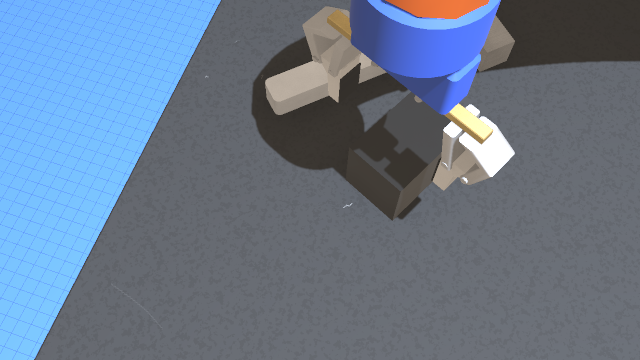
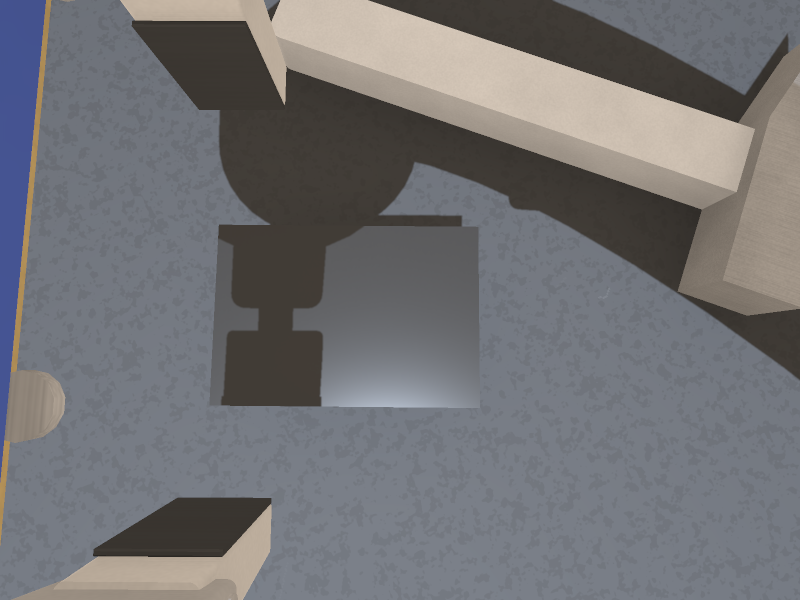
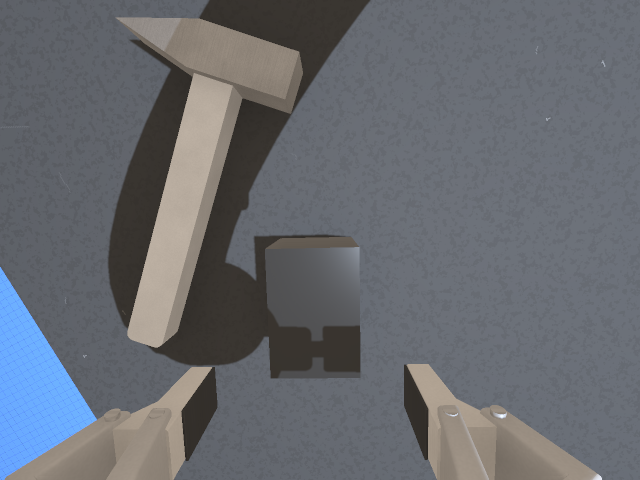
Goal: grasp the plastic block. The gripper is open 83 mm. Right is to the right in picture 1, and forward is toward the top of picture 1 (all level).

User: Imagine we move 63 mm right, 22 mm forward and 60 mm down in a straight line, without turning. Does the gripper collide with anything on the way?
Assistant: Yes
